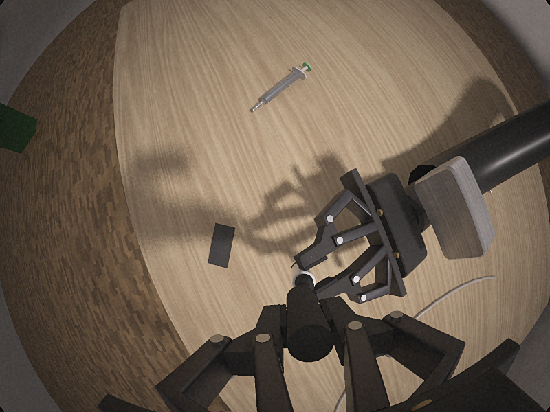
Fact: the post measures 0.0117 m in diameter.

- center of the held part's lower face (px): (300, 298)
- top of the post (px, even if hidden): (306, 290)
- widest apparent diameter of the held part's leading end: 29 px
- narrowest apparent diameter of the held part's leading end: 26 px
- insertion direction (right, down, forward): [0.05, 0.08, 1.00]
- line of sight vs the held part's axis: 20°
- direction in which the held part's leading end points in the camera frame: [0.04, 0.09, 0.99]
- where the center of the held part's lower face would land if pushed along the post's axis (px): (299, 291)

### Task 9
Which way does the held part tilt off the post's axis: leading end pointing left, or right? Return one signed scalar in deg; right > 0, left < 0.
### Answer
-1

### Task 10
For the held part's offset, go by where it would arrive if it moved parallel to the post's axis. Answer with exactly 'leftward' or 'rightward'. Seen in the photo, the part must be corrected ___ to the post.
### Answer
rightward

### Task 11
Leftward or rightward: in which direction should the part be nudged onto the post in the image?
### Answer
Rightward
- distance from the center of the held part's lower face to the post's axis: 3.9 mm
